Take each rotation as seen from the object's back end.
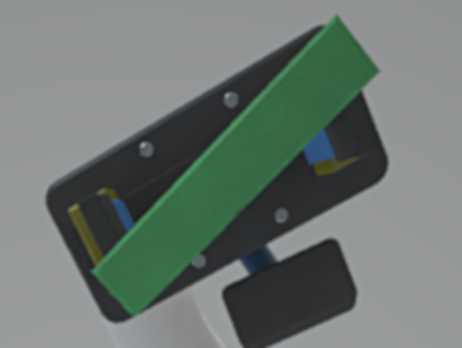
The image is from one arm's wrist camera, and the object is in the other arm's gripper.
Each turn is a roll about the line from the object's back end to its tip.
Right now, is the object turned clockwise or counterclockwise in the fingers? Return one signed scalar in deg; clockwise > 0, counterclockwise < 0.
16.3

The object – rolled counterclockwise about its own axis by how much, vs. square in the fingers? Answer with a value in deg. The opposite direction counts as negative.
-16.3
